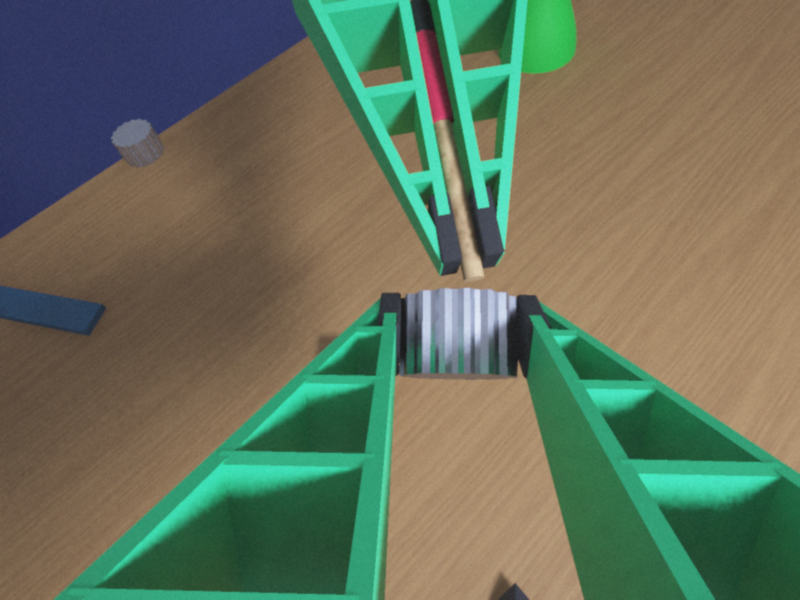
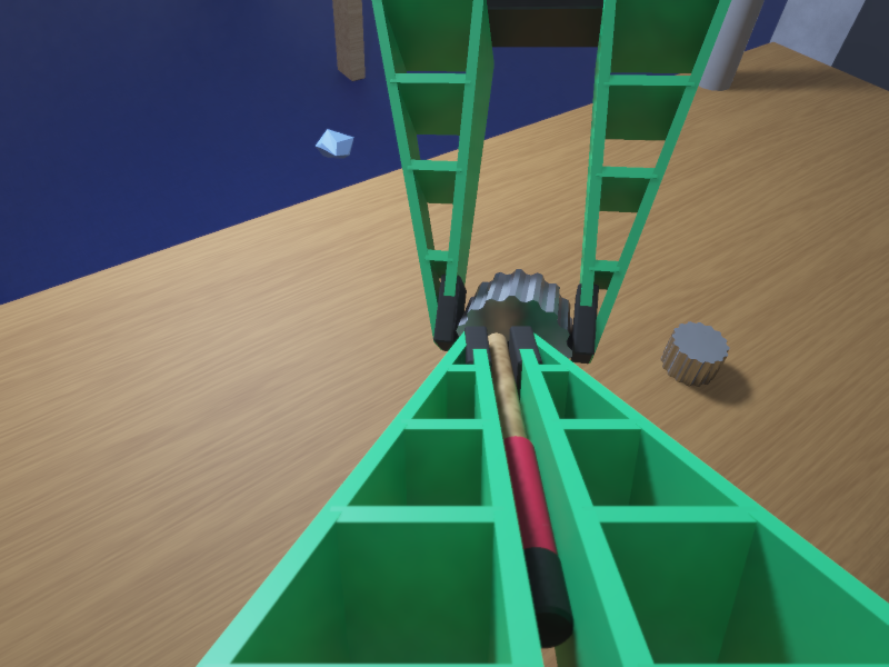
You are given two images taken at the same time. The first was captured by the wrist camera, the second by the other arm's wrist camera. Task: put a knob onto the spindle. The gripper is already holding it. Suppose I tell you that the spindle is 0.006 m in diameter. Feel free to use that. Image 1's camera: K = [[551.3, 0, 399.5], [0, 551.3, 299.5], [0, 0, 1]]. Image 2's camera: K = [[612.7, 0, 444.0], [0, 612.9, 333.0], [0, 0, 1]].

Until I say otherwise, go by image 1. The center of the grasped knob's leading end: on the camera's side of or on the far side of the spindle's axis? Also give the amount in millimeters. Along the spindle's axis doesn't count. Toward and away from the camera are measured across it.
Far side, 4 mm
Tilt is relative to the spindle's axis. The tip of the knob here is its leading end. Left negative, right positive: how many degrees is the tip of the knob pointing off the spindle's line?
11.1°
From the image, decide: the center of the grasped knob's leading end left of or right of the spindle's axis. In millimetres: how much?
Left, 6 mm
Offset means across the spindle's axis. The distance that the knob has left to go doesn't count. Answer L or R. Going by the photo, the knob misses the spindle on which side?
L
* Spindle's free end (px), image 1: (473, 279)
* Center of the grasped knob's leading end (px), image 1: (458, 300)
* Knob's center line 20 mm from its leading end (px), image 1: (458, 369)
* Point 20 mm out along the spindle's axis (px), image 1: (488, 348)
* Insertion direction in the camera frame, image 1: [-0.17, -0.96, 0.20]
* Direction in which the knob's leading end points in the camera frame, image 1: [0.02, -0.98, 0.19]
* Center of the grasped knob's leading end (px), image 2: (511, 351)
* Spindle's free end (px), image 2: (496, 343)
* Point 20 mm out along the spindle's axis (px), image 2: (491, 313)
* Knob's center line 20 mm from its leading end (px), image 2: (518, 322)
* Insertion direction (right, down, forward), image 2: [0.00, 0.43, -0.90]
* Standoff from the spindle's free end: 4 mm
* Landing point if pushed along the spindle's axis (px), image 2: (513, 358)
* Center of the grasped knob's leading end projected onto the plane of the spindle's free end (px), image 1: (455, 285)
